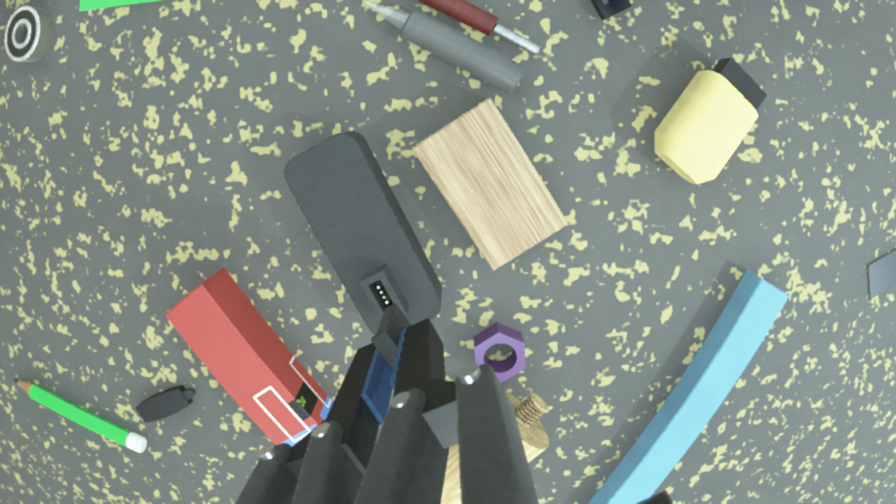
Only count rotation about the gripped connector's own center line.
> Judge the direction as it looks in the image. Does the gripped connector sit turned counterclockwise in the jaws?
Yes
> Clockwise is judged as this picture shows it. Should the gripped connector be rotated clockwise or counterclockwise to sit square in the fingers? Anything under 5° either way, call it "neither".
Clockwise
